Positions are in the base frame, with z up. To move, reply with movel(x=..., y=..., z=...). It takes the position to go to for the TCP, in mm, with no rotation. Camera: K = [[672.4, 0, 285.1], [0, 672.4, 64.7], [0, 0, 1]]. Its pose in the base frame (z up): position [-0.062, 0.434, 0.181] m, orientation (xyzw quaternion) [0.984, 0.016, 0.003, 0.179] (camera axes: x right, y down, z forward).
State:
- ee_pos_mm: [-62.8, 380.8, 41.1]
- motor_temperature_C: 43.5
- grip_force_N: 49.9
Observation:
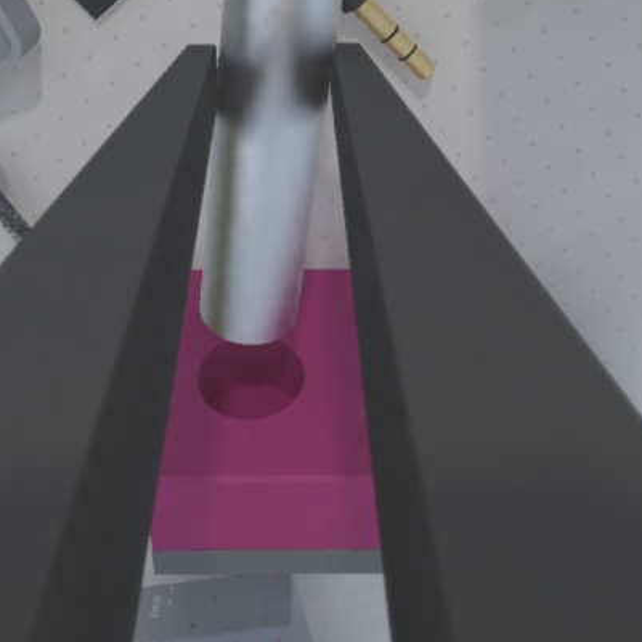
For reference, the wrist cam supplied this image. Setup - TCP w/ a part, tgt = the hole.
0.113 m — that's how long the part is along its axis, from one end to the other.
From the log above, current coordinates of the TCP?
[-62.8, 380.8, 41.1]
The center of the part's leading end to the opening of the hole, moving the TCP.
movel(x=-62.0, y=359.2, z=41.1)
